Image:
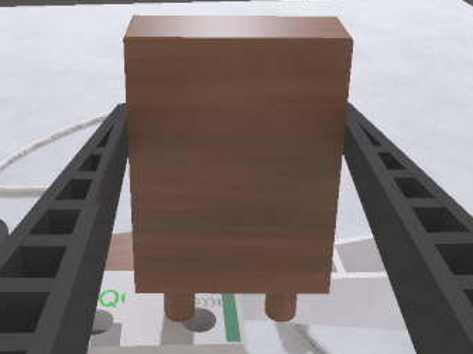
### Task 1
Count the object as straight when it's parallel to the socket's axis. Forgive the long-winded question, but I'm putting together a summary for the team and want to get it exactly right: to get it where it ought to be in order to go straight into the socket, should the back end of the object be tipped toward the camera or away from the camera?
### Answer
Away

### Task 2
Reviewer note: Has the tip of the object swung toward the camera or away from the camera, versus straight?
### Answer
The tip has swung 2.5° away from the camera.

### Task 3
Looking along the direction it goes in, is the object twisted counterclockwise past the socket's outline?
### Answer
No.

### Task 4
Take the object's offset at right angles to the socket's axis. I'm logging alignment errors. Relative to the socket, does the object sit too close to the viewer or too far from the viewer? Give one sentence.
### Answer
It sits too far from the viewer.

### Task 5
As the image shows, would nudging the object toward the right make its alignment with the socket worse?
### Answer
Yes

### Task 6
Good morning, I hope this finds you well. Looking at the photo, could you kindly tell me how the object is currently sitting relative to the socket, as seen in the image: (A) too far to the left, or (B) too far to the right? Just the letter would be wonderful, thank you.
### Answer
B
